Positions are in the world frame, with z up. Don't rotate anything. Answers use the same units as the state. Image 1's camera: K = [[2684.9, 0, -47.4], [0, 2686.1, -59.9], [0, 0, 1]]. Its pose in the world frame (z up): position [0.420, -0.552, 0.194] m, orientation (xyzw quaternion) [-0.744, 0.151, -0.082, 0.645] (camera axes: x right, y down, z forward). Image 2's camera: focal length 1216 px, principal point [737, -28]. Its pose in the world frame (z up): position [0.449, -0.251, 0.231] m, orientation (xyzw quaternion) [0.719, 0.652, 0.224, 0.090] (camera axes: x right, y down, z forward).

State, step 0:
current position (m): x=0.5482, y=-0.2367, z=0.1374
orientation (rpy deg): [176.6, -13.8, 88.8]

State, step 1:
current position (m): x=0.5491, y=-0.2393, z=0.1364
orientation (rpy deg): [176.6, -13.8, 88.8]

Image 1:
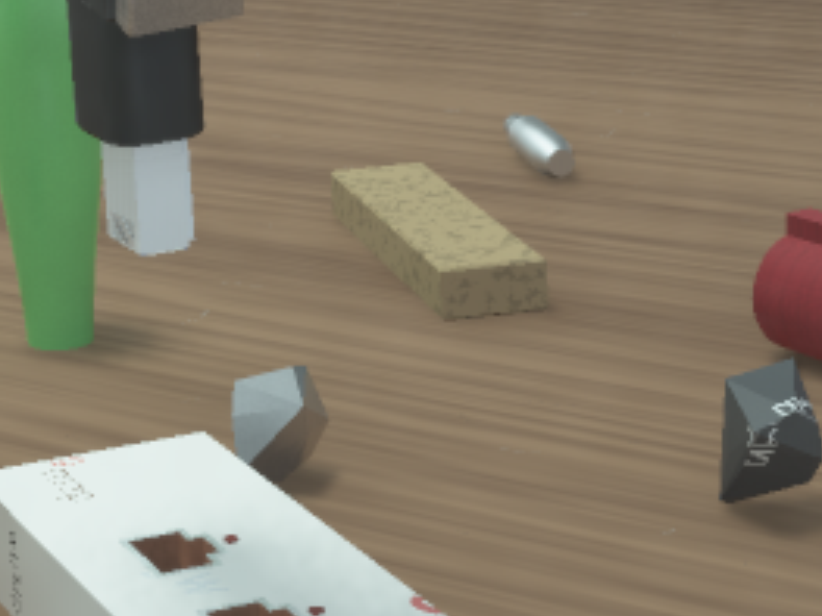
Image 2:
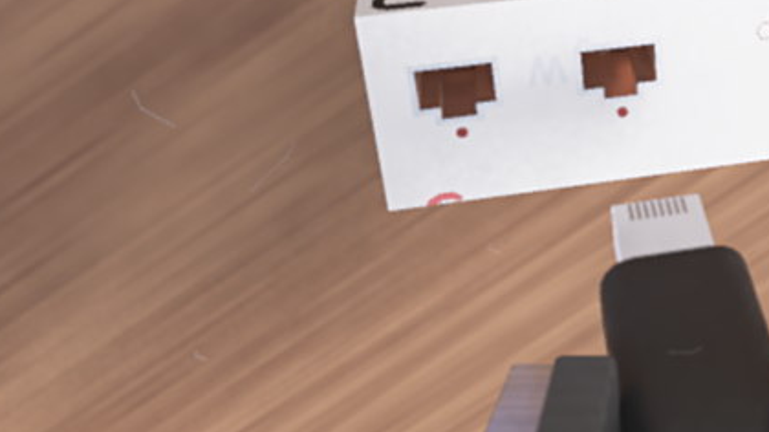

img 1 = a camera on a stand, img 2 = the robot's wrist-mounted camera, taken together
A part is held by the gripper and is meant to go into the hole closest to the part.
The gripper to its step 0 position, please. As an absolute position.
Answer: x=0.5482, y=-0.2367, z=0.1374
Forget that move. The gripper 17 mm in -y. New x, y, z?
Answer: x=0.5491, y=-0.2563, z=0.1364
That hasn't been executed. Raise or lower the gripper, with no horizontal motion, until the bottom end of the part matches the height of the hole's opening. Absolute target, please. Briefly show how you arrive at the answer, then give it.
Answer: Now at x=0.5491, y=-0.2393, z=0.1364
Move by x=0.0000, y=0.0000, z=-0.0423
x: 0.5491 + 0.0000 = 0.5491
y: -0.2393 + 0.0000 = -0.2393
z: 0.1364 - 0.0423 = 0.0941
=> x=0.5491, y=-0.2393, z=0.0941
